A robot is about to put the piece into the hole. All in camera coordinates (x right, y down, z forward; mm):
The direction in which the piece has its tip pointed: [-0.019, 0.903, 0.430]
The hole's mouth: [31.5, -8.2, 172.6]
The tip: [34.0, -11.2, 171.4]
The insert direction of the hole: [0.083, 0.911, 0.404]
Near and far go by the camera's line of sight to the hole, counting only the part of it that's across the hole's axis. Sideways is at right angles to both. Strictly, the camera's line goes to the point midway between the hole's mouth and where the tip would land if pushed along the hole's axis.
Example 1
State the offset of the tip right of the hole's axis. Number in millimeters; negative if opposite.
2.7

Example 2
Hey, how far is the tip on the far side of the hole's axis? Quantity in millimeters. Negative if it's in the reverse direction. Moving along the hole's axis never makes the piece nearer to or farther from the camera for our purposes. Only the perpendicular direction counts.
0.6

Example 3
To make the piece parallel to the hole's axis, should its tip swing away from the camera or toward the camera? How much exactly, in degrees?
toward, 1°

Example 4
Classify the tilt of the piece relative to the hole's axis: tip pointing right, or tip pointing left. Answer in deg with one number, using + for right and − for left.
-6
